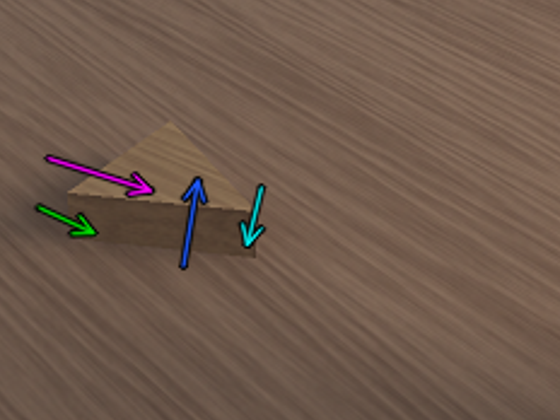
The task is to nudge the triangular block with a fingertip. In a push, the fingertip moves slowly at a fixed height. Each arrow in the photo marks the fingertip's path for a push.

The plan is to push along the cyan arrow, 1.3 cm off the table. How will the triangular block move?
It slides, and turns clockwise by about 15° (seen from above).
